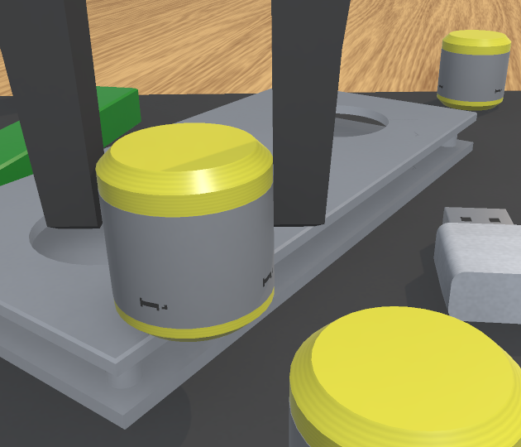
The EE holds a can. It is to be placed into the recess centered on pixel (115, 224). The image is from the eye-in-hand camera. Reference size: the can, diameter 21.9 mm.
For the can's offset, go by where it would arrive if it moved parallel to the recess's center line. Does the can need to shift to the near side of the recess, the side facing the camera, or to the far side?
far
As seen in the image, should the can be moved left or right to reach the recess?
Left
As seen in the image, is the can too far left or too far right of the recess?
Too far right
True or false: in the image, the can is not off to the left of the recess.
True
